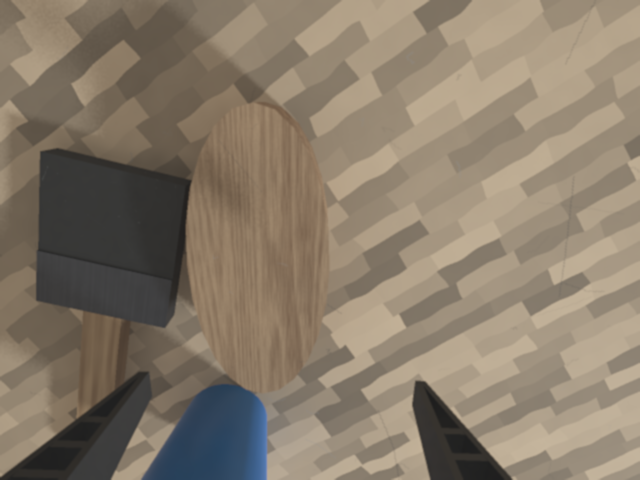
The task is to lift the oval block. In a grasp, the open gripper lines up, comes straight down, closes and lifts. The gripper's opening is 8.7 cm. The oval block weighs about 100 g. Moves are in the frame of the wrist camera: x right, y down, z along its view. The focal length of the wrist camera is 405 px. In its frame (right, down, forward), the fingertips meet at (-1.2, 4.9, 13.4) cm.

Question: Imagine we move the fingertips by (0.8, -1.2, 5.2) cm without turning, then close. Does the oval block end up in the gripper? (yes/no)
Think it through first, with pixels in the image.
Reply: Open fingertips: (215, 316) and (404, 323)
Their height above the table: 1.8 cm
Way in: a finger hits the oval block at (208, 321).
Answer: no

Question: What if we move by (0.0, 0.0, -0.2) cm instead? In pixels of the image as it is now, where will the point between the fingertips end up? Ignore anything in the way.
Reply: (281, 391)

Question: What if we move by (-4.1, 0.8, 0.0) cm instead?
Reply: (159, 411)

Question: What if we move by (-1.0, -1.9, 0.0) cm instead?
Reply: (250, 329)

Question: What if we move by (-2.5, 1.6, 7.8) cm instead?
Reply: (248, 363)

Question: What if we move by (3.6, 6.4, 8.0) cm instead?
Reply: (363, 453)

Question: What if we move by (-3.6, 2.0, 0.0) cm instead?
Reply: (173, 449)

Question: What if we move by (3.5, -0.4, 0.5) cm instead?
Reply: (386, 372)
